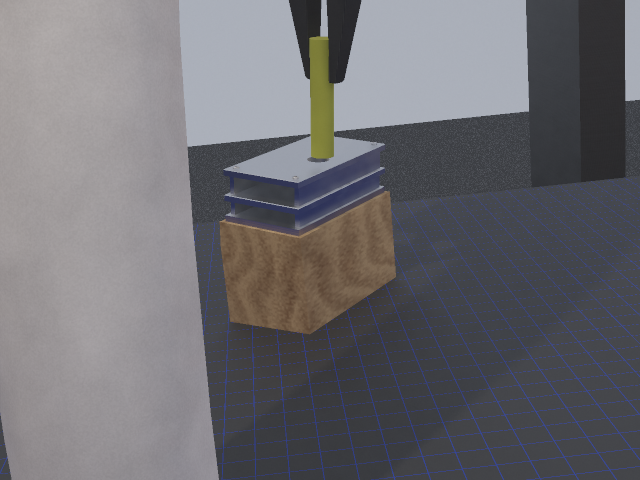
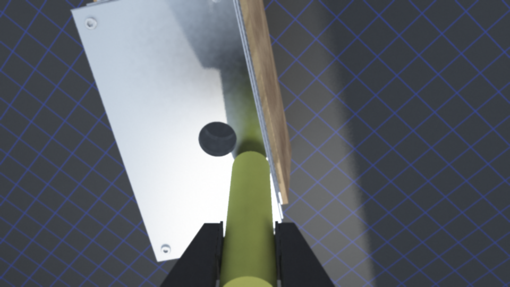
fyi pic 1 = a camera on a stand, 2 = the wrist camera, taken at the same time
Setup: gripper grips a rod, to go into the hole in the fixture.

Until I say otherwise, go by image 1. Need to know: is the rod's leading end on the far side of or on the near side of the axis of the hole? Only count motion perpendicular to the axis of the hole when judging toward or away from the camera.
near side
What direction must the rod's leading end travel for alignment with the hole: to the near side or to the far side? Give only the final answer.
far side
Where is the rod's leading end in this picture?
(322, 155)
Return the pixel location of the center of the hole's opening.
(318, 159)
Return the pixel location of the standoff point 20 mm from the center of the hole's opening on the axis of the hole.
(318, 127)
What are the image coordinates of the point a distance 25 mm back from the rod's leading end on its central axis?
(322, 115)
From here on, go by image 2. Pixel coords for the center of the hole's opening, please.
(217, 139)
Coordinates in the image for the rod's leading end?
(250, 168)
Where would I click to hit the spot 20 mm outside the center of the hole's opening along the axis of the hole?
(213, 162)
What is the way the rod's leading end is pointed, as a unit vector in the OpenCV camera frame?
[0.00, -0.39, 0.92]
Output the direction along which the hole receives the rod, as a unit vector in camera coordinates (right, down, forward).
[0.00, -0.39, 0.92]
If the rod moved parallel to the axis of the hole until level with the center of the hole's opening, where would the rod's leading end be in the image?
(250, 161)
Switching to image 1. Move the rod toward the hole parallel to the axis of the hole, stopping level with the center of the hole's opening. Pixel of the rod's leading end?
(322, 165)
